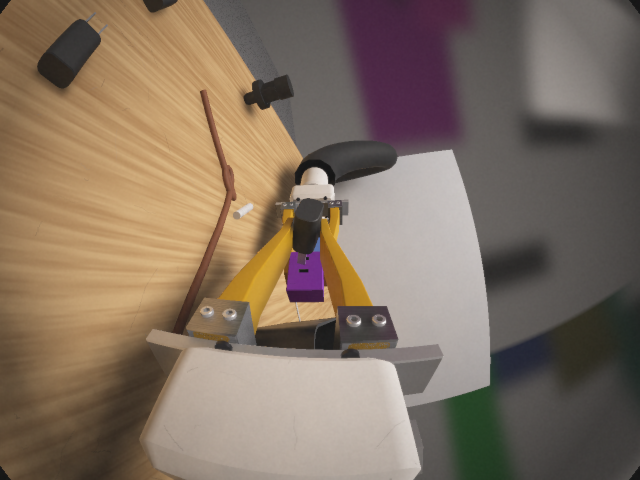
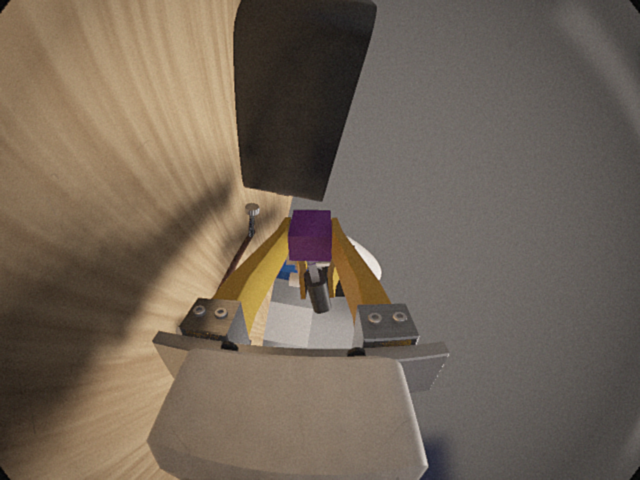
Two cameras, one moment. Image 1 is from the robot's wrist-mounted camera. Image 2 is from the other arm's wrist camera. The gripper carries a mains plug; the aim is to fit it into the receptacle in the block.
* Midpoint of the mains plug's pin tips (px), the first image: (303, 257)
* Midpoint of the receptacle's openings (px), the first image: (303, 264)
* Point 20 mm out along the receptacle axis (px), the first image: (301, 249)
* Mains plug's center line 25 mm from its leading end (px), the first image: (306, 236)
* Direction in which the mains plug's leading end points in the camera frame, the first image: [-0.13, 0.69, 0.71]
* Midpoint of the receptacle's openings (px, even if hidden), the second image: (309, 249)
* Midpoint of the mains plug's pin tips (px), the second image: (310, 259)
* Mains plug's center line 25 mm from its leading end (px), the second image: (315, 283)
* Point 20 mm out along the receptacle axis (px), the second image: (309, 270)
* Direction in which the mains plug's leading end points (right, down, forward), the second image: [-0.17, -0.83, -0.53]
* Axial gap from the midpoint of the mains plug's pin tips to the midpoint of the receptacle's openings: 9.5 mm
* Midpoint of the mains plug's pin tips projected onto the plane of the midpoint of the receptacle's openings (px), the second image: (310, 249)
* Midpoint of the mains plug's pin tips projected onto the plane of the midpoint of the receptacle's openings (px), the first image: (304, 265)
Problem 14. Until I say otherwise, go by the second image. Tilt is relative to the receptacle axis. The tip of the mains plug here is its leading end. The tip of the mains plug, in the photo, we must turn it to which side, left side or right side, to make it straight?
right
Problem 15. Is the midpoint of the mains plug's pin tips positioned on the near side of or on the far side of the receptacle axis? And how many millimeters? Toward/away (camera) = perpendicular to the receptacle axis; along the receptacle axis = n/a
0.4 mm to the far side
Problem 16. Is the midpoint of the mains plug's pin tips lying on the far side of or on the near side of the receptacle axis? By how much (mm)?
0.4 mm to the far side
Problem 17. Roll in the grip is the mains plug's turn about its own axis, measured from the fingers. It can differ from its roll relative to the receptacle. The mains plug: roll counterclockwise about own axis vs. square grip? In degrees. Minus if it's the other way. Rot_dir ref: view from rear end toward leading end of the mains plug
-14
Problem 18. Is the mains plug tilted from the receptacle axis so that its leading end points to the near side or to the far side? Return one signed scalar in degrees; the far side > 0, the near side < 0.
+2
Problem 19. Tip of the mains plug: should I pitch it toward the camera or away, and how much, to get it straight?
Toward, 2°
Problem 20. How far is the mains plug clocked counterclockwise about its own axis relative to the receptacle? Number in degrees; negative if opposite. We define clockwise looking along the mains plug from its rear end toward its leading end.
-14
